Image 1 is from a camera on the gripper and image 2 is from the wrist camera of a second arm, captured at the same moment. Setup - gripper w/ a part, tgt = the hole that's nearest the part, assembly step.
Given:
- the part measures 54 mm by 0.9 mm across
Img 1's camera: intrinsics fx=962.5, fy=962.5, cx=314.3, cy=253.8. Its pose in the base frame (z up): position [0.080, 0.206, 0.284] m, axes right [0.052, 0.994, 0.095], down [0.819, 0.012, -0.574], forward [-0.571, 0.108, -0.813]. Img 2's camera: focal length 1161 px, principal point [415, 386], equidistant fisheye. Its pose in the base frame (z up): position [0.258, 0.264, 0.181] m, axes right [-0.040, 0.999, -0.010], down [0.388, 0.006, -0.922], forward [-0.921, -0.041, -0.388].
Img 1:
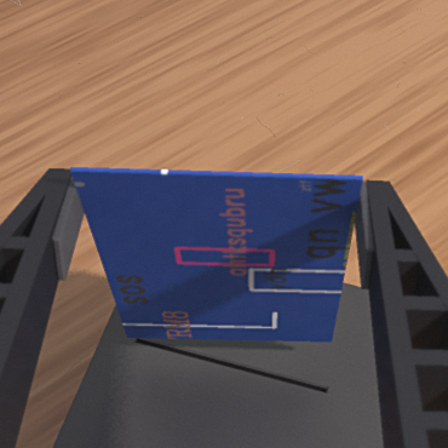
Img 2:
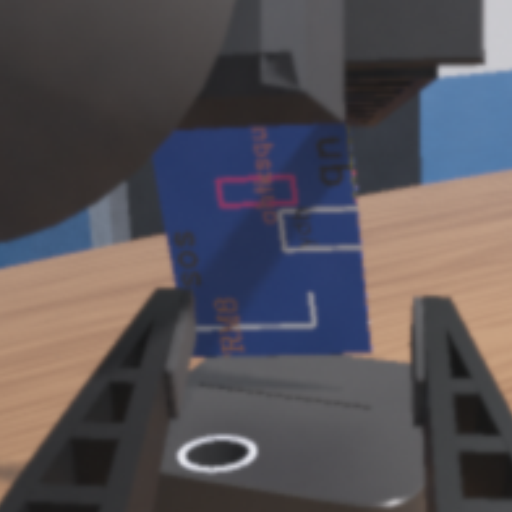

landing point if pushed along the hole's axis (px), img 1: [229, 360]
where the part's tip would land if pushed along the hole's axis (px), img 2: [281, 394]
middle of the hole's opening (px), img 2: [282, 395]
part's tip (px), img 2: [278, 355]
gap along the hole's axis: 12.0 mm
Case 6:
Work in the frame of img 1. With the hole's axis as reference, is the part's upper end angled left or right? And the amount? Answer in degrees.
2° left
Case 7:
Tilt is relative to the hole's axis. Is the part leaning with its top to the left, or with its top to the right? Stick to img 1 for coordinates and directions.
Top to the left
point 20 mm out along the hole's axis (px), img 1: [232, 326]
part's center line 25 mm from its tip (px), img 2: [267, 277]
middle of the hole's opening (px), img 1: [230, 364]
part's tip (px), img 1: [230, 338]
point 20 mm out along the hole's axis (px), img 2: [278, 330]
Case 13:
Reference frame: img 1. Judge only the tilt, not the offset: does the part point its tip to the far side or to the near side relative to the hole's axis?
far side
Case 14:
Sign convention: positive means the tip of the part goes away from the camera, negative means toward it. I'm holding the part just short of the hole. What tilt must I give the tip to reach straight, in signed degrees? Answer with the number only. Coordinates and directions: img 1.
-9
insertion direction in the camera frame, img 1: [-0.10, 0.57, 0.81]
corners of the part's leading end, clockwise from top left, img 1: [133, 334], [326, 339], [326, 342], [132, 338]
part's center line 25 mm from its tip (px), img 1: [227, 301]
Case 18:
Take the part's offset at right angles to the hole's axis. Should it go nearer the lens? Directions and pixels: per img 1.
Yes
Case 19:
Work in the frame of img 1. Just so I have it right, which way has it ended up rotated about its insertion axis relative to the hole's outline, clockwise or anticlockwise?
Anticlockwise
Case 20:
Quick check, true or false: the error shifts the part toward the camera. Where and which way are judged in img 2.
False
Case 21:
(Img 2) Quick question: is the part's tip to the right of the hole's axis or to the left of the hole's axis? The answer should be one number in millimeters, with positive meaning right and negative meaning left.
-0.2
